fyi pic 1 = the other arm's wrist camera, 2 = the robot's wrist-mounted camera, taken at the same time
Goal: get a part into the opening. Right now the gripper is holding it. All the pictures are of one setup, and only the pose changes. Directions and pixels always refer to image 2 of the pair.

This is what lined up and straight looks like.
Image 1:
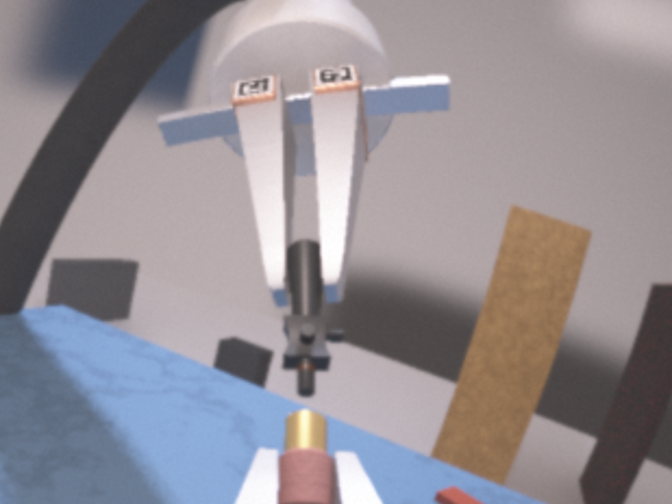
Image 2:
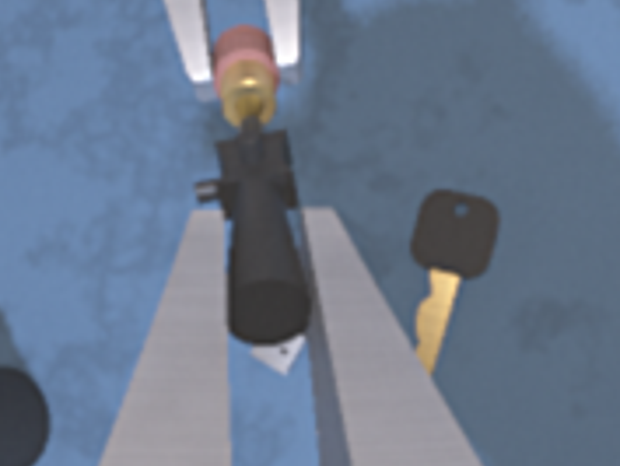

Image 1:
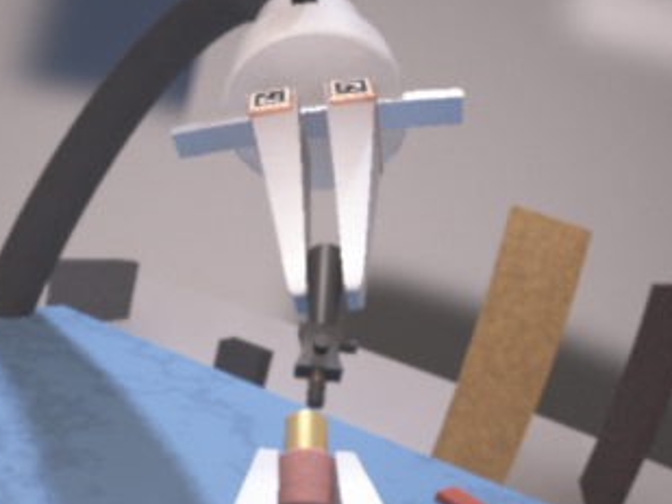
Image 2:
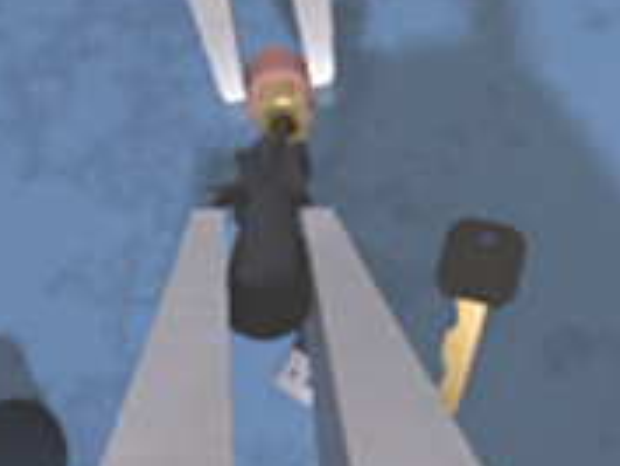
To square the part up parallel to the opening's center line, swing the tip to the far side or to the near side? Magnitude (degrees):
3° to the near side
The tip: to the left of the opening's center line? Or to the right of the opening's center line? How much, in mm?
2 mm left
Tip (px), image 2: (274, 141)
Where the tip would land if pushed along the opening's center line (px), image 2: (272, 130)
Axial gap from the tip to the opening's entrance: 4 mm

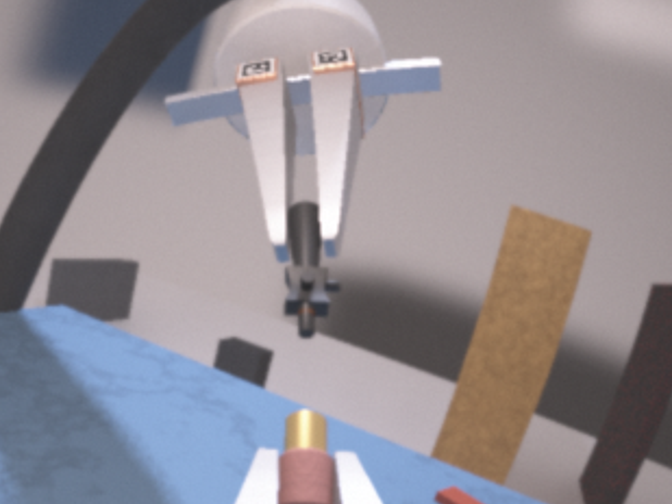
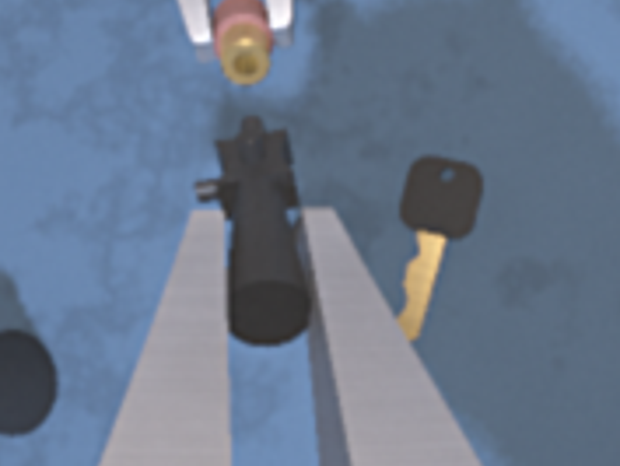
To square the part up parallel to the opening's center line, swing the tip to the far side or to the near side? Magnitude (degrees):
0°
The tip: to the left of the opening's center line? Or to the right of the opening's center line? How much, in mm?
0 mm
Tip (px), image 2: (251, 125)
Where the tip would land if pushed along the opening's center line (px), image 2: (245, 63)
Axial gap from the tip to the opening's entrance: 25 mm

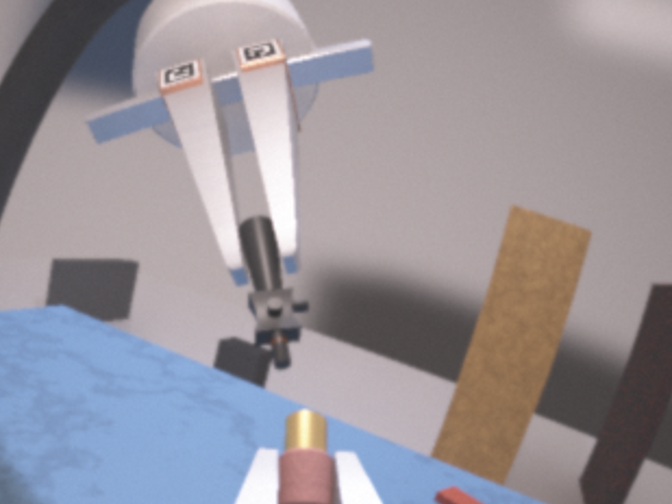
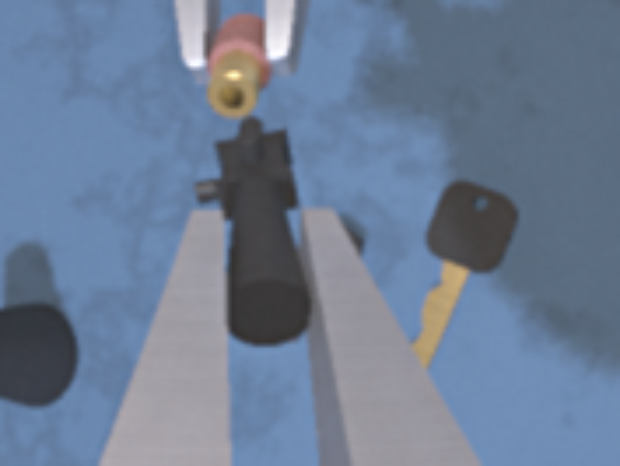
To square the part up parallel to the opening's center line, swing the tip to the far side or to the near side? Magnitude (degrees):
6° to the near side
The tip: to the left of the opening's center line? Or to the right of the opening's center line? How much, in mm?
5 mm right
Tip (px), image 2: (251, 126)
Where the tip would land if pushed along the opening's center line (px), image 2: (260, 85)
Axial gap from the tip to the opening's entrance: 14 mm
